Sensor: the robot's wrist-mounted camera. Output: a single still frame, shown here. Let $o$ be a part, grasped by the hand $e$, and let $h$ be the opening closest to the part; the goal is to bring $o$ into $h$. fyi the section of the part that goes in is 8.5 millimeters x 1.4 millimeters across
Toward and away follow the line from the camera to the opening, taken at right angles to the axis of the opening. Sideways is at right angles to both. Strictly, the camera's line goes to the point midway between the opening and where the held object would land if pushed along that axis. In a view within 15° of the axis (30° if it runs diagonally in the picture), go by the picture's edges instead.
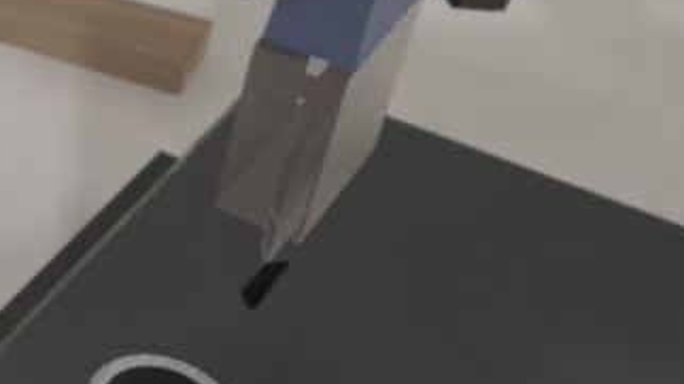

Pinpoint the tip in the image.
[276, 243]

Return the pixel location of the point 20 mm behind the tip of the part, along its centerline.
[325, 74]

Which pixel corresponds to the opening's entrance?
[263, 279]

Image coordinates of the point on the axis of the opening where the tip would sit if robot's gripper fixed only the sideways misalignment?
[280, 218]

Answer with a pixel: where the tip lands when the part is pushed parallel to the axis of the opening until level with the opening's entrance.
[259, 304]

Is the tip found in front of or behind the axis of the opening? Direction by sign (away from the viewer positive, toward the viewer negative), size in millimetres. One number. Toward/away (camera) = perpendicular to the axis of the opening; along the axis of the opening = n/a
-3.9

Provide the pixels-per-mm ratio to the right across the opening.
10.6

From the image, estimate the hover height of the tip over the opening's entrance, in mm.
8.2 mm
